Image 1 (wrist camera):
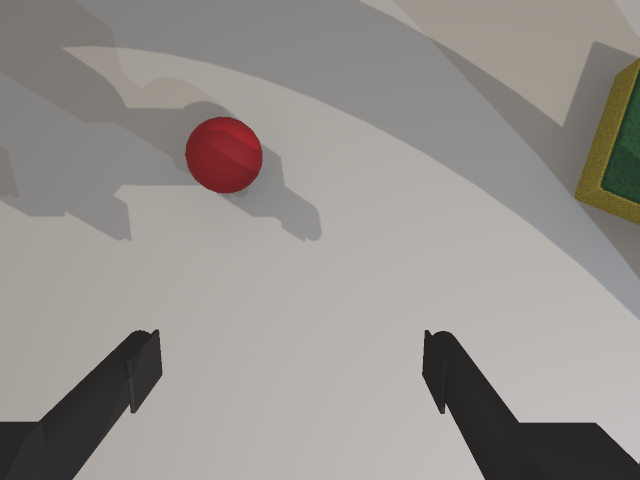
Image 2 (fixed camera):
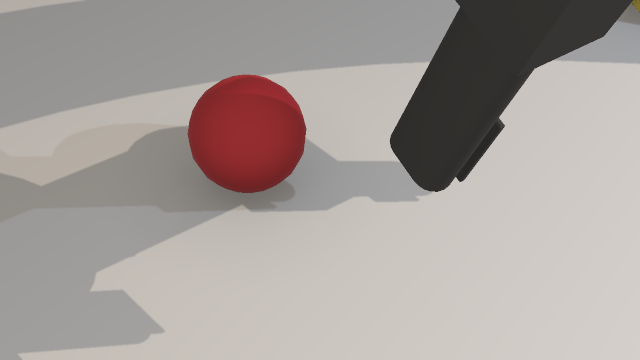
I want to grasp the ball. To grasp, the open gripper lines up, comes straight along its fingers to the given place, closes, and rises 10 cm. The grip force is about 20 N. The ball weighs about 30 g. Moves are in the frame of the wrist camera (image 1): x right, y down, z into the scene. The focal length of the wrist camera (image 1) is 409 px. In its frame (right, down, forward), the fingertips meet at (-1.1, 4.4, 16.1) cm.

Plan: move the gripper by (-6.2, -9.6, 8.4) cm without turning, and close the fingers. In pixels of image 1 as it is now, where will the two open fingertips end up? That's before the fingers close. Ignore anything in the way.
(111, 152) and (283, 153)

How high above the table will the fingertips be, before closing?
2.8 cm

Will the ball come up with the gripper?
Yes.

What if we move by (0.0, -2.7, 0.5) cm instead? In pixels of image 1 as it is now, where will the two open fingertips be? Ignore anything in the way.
(165, 281) and (420, 282)

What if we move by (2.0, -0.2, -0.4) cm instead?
(208, 349) and (476, 349)

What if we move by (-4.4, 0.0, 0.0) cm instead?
(48, 351) and (311, 352)

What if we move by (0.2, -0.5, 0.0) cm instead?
(167, 339) and (428, 340)
